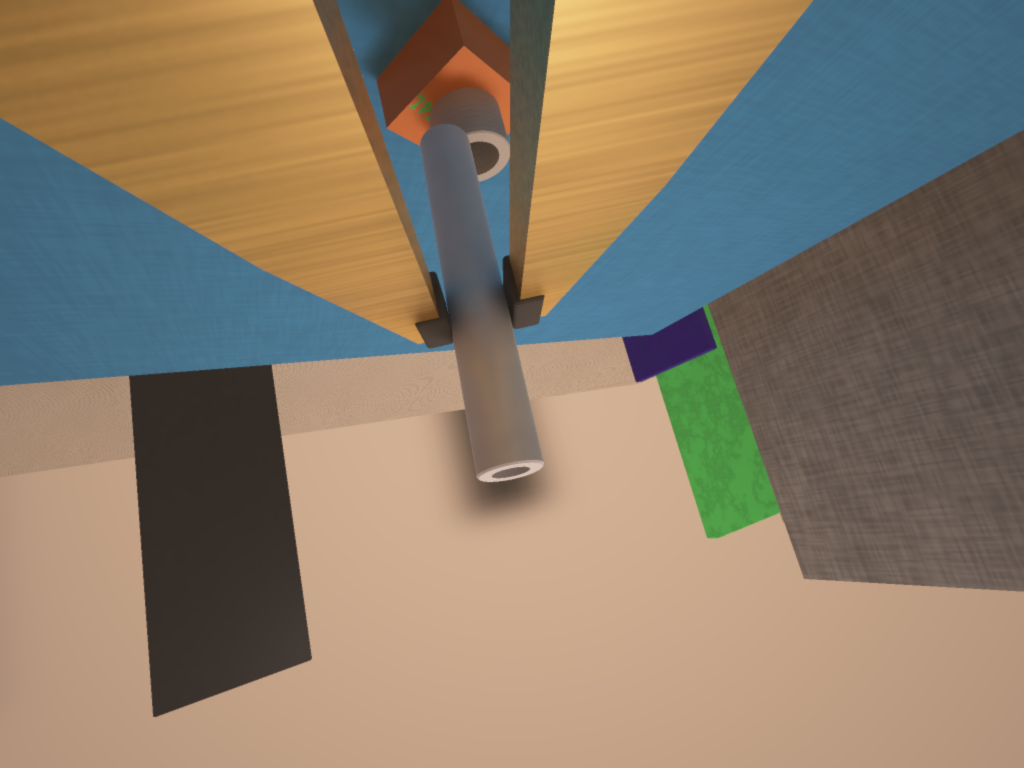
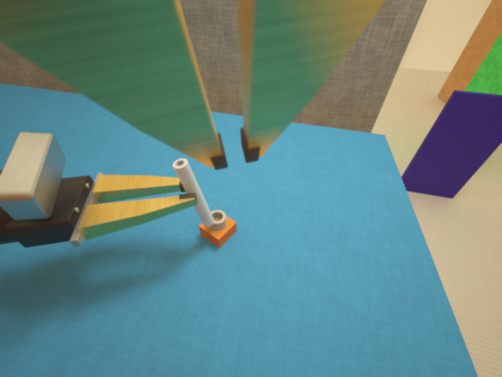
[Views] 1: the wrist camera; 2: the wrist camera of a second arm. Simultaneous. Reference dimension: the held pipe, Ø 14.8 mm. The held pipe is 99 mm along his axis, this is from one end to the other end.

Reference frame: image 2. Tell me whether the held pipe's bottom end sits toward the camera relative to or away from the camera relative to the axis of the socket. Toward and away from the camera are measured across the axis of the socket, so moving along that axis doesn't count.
Toward

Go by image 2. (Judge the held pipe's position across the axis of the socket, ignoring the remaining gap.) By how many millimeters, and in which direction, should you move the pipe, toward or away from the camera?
9 mm away from the camera

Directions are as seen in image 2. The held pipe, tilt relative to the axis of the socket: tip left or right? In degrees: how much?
Right, 11°

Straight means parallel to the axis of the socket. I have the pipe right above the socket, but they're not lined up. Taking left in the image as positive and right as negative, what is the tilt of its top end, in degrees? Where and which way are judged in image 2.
11°

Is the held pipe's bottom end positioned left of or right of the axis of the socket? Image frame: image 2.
Left

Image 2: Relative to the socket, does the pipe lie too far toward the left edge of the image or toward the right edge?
It lies too far toward the left edge.

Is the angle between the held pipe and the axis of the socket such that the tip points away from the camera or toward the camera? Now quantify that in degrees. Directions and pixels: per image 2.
Away, 2°
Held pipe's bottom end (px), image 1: [445, 146]
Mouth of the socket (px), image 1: [475, 159]
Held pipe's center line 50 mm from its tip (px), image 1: [473, 284]
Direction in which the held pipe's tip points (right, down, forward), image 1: [-0.20, -0.90, 0.39]
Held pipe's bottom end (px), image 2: [208, 221]
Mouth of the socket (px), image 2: [216, 216]
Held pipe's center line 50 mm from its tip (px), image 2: [196, 196]
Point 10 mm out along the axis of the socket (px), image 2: [216, 211]
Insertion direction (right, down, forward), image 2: [-0.03, 0.74, 0.68]
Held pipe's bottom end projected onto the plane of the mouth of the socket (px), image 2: [208, 223]
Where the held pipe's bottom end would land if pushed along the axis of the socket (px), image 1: [443, 139]
